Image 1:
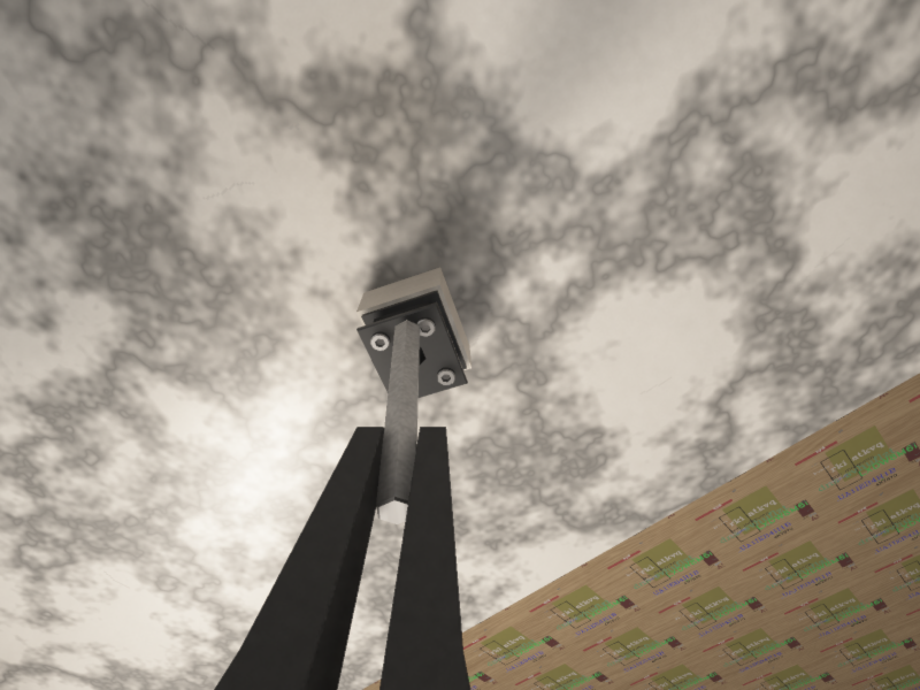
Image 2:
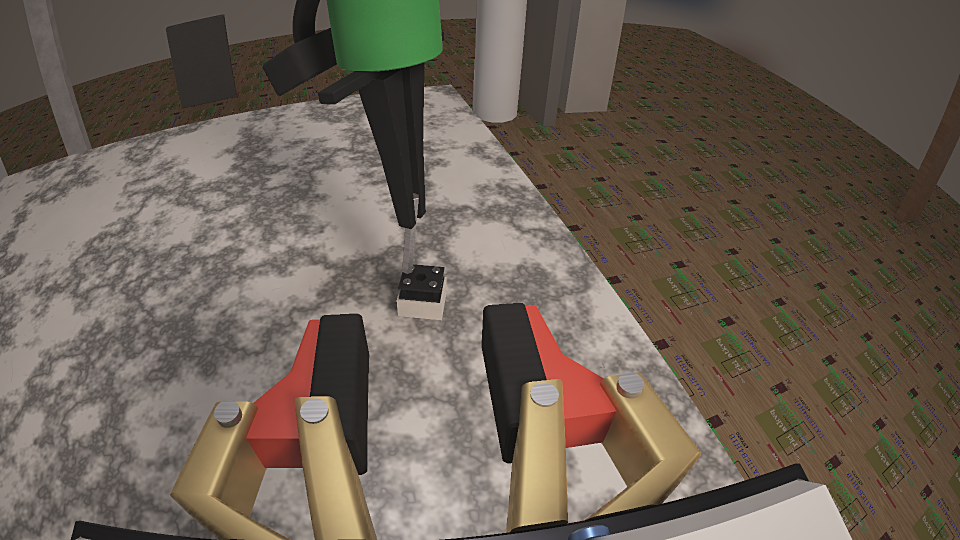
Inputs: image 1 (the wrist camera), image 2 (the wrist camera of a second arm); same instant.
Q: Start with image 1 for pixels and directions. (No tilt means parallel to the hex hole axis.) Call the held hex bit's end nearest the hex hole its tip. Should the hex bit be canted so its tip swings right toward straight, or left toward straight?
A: Right
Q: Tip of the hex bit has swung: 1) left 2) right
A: 1
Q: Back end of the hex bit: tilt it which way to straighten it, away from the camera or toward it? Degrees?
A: Toward the camera, 5.1°
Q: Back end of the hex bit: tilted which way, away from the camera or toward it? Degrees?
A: Away from the camera, 5.1°
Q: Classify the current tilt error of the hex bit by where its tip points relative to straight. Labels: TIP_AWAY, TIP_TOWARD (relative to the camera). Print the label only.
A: TIP_TOWARD
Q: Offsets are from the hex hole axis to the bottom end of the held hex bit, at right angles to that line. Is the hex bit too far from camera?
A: No
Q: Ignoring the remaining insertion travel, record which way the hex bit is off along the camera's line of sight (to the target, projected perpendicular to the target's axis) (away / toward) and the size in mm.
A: Toward, 9.9 mm
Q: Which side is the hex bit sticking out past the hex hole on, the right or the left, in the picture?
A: left
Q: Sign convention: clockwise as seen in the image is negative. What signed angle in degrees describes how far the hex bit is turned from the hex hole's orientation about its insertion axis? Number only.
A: -18.7
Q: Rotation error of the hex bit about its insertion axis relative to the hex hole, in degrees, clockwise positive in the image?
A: +18.7
